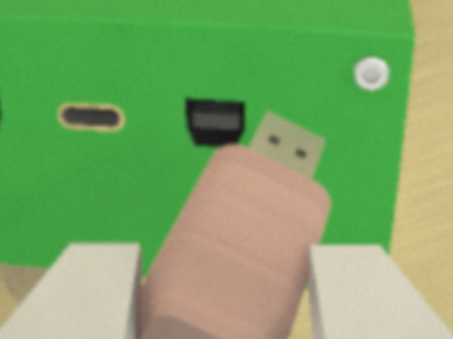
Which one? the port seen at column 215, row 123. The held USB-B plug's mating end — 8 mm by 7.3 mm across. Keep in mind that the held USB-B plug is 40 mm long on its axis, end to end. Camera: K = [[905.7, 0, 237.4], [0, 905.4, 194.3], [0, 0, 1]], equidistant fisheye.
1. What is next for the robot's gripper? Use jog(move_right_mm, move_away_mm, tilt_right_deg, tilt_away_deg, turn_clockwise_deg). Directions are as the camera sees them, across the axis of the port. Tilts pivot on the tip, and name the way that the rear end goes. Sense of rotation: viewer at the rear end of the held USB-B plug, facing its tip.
jog(-9.6, 5.4, 8, -2, -22)
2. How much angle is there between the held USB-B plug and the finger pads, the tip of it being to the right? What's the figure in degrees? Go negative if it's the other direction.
15
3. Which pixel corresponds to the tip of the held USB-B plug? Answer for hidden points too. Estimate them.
[285, 146]
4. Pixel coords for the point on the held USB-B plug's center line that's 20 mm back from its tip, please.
[246, 237]
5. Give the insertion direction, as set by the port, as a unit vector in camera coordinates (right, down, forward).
[0.11, -0.54, 0.84]
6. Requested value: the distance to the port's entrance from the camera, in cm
12.6 cm
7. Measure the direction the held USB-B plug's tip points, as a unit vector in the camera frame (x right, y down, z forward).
[0.25, -0.53, 0.81]
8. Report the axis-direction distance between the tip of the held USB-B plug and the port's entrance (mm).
11.8
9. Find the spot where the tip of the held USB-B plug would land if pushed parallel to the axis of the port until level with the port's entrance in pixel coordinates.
[290, 104]
